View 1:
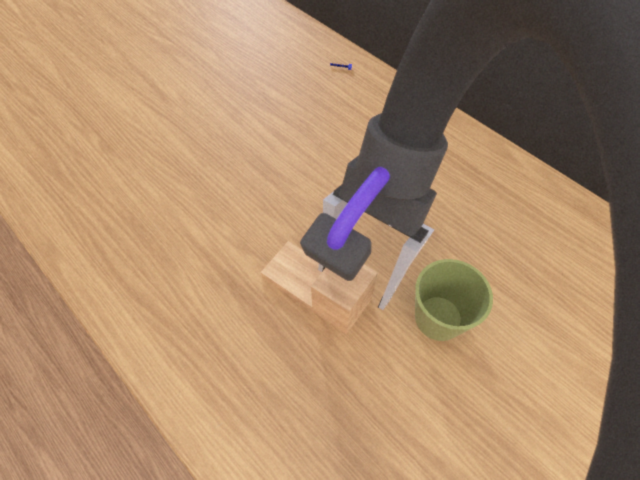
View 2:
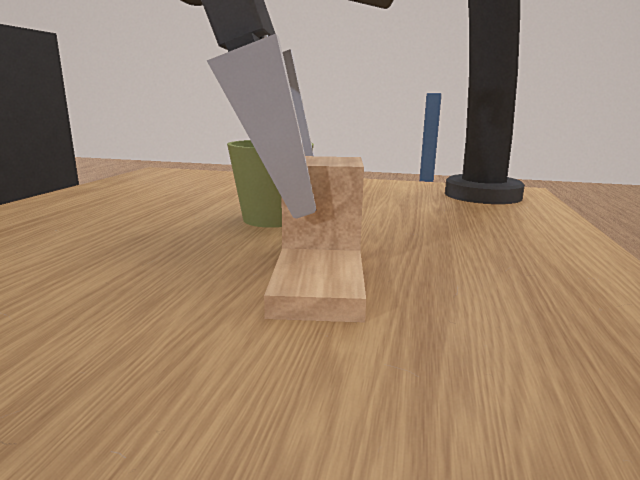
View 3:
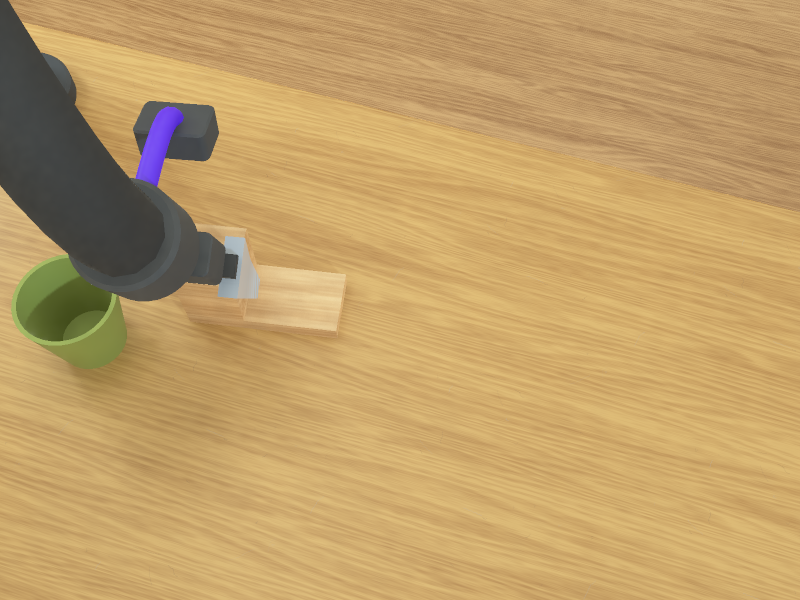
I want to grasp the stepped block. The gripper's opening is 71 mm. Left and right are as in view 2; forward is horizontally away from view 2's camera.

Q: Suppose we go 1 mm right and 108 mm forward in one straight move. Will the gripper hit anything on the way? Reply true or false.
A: true
